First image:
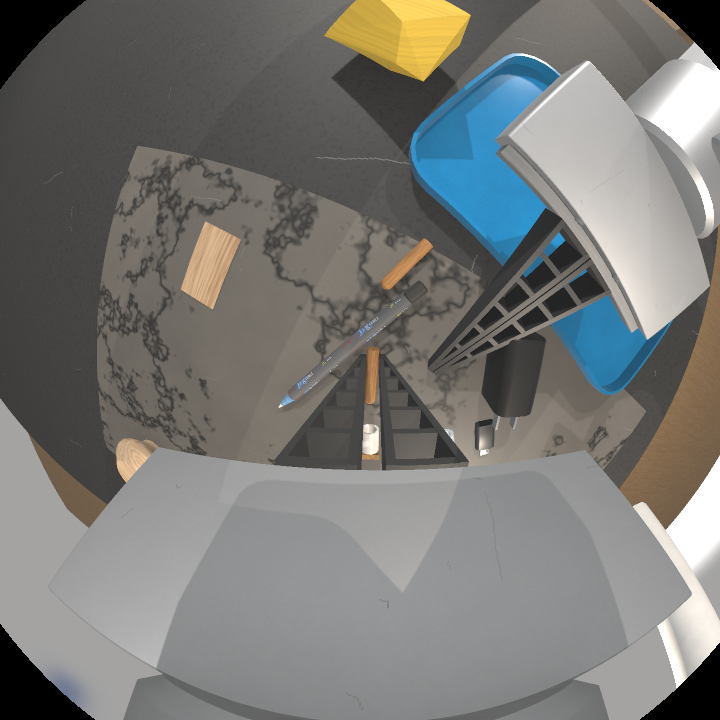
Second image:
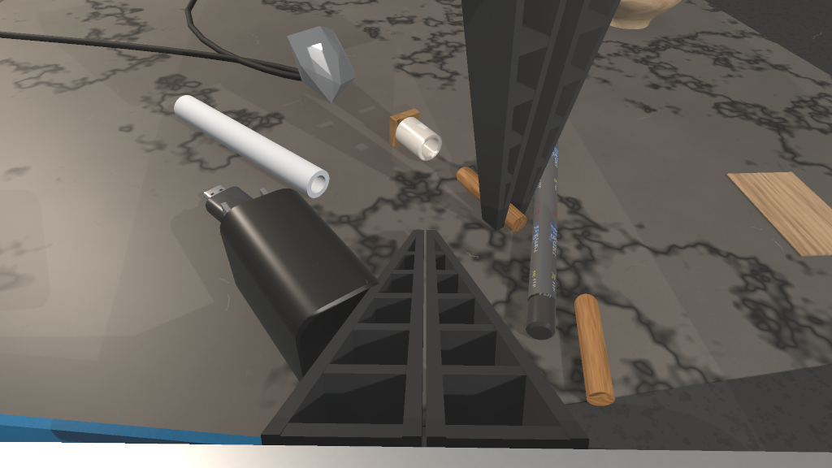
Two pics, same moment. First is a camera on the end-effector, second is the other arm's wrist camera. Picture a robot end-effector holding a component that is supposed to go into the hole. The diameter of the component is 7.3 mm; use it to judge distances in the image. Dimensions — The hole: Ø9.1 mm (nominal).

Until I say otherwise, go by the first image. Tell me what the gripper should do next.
Swing the component's back end 3 deg to the left, pivoting on its leading end. Then guide it straight in.
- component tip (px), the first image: (369, 403)
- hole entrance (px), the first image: (369, 428)
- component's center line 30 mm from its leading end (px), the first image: (372, 359)
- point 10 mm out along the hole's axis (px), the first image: (369, 416)
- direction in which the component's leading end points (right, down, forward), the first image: [-0.06, 0.94, 0.32]
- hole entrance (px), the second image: (430, 148)
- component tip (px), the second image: (460, 171)
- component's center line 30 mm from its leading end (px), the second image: (507, 213)
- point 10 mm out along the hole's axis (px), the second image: (445, 159)
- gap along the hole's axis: 19.6 mm
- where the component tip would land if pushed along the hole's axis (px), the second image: (430, 148)
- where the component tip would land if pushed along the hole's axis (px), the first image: (369, 428)
